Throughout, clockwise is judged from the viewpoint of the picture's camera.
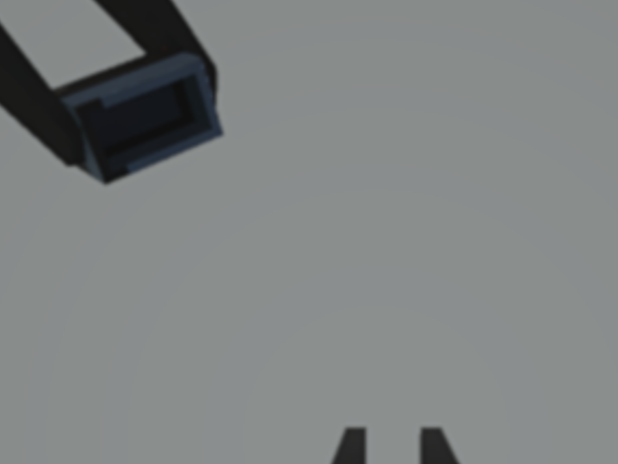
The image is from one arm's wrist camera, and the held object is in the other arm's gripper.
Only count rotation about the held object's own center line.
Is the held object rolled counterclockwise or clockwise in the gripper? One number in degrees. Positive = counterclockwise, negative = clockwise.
1.0
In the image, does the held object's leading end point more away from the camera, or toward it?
Toward
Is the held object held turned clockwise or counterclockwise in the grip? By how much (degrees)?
Counterclockwise, 1.0°
